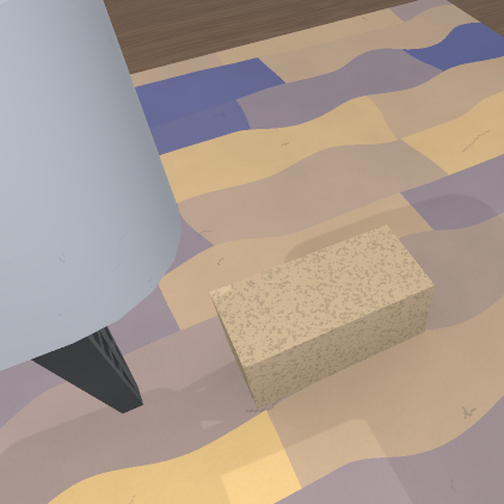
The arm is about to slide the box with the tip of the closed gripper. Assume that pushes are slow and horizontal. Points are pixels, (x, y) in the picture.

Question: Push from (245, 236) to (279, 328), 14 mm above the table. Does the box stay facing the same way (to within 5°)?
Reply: No.
